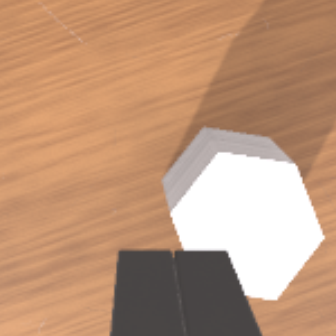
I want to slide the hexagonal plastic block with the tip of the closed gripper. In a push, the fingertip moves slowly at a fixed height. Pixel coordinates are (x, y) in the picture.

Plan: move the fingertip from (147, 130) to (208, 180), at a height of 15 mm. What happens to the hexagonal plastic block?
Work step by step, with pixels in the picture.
In the picture, it goes mostly right.
The center of mass is at (236, 206).
The push's line passes through the center of mass.
Pushing right, through the center of mass, slides it with almost no turn.
Answer: It slides along with almost no turn.
